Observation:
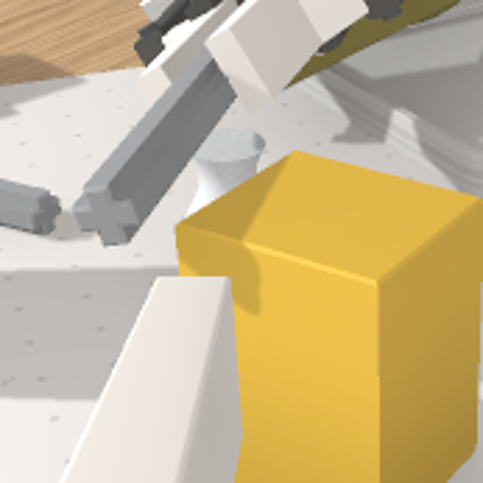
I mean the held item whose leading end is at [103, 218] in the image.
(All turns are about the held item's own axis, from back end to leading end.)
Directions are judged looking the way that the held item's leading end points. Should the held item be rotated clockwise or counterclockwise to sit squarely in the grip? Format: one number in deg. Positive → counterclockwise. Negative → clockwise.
-18
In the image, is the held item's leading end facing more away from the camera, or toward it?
toward
